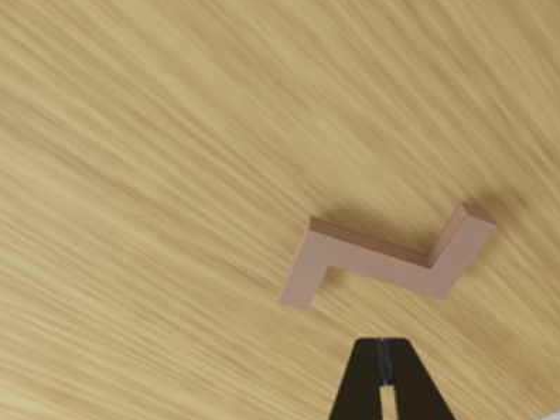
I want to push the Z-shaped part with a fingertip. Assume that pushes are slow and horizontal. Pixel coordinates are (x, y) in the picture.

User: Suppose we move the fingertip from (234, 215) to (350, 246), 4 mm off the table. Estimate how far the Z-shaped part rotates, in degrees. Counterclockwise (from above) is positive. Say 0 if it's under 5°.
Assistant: 0
